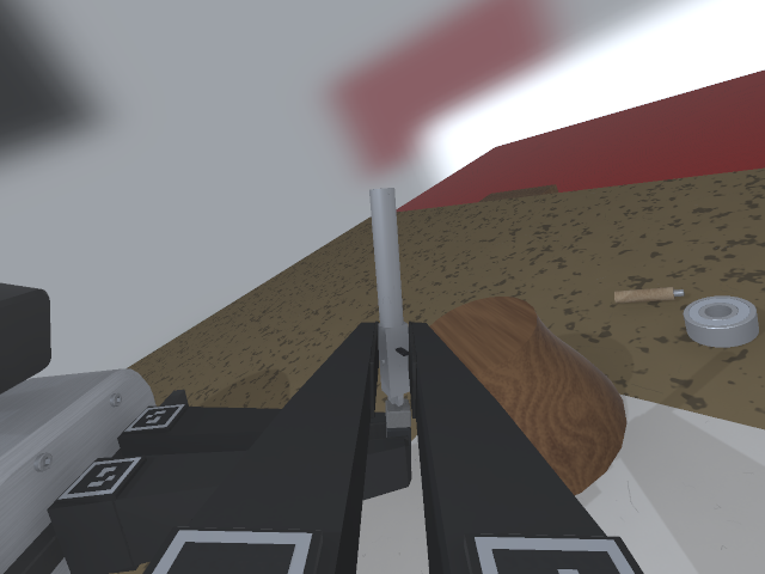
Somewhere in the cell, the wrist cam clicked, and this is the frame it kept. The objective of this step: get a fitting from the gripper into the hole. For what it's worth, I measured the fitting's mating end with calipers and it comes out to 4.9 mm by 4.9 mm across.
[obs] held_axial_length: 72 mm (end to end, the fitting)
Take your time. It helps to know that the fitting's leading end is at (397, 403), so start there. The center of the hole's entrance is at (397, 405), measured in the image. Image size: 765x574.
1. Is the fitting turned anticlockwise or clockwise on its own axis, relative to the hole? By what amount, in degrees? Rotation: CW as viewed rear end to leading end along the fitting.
Hard to tell from this view: somewhere between 15° anticlockwise and 51° anticlockwise. A closer look or another angle would help.

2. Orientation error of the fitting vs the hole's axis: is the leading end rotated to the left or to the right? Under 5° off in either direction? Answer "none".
none
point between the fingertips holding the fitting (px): (393, 343)
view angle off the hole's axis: 58°

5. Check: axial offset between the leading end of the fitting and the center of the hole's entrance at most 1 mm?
yes
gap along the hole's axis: 0.1 cm
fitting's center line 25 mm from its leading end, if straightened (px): (396, 335)
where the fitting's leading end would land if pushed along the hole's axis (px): (397, 405)
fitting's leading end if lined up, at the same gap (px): (397, 403)
